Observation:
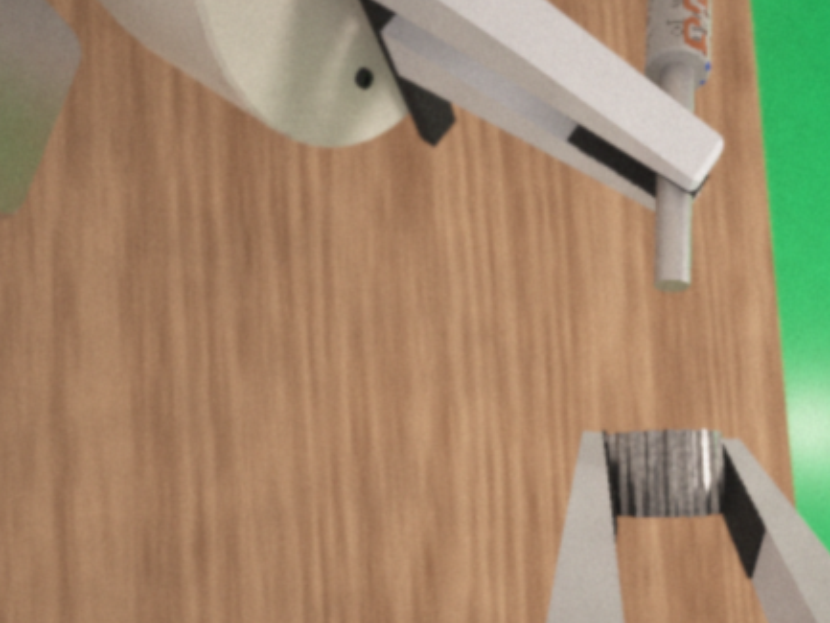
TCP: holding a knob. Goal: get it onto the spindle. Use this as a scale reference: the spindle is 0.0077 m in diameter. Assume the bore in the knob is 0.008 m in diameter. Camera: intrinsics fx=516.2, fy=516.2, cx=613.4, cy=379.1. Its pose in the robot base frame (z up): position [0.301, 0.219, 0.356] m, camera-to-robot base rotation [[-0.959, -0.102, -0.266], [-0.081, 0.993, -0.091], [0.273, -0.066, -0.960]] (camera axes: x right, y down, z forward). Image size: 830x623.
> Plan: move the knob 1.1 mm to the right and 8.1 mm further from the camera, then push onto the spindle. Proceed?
No. That move goes the wrong way. Swing the knob's rear end 4° to the left, pivoting on its leading end. Shift the knob 1.1 mm to the right and 8.1 mm nearer to the camera. Then push it straight on.
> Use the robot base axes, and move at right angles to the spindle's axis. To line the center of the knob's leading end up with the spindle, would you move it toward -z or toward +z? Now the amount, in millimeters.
7.9 mm +z
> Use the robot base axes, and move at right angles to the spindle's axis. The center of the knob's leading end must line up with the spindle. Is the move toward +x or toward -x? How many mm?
2.0 mm +x
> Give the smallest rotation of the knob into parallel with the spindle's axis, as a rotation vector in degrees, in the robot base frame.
[-2, 0, -3]
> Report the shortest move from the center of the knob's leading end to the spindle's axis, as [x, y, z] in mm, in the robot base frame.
[2.0, -0.6, 7.9]
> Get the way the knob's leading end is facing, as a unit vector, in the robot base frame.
[0.07, -0.99, -0.11]
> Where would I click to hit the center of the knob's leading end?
(662,434)
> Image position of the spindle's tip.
(671,286)
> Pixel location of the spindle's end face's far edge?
(671,292)
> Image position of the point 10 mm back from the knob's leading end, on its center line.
(664,481)
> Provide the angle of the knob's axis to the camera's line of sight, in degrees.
86
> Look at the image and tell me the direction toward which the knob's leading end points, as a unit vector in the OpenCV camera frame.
[-0.02, -0.98, 0.18]
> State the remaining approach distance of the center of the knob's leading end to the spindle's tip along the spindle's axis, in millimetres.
30.5 mm
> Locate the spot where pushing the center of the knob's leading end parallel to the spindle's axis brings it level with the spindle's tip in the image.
(666,298)
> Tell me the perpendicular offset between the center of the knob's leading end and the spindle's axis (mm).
8.2
